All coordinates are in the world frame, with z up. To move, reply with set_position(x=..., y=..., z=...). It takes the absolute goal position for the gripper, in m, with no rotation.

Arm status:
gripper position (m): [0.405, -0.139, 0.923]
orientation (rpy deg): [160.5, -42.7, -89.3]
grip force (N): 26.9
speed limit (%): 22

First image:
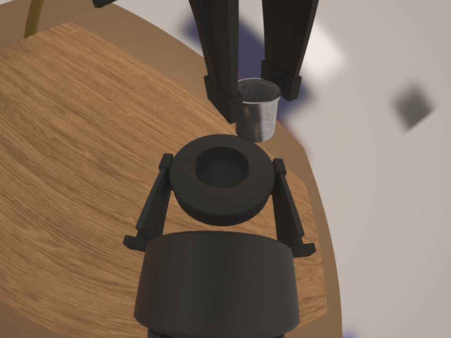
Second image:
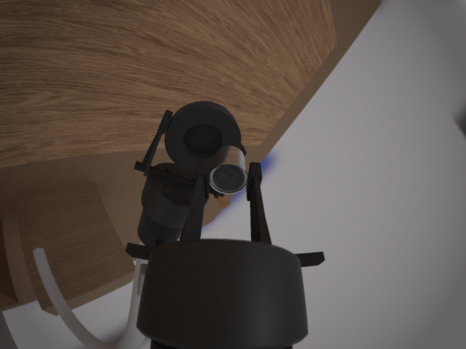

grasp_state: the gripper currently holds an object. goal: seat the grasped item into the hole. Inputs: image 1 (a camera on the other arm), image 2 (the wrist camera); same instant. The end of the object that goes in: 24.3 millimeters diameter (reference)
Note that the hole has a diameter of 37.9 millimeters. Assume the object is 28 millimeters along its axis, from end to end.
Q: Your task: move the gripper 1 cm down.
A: set_position(x=0.405, y=-0.139, z=0.913)
